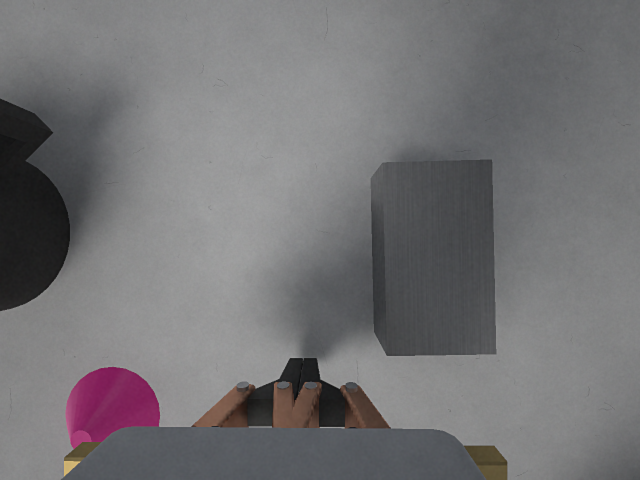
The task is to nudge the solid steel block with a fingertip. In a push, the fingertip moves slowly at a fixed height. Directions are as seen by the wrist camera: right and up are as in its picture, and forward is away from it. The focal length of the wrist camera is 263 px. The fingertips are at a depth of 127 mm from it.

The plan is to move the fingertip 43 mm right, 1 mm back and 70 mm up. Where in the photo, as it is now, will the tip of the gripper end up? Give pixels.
(392, 222)

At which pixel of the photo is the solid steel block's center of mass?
(426, 256)

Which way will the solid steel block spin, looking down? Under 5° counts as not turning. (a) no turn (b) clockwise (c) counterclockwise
b

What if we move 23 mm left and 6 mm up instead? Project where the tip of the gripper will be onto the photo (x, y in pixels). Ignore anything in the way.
(255, 356)

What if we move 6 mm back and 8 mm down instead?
(302, 392)
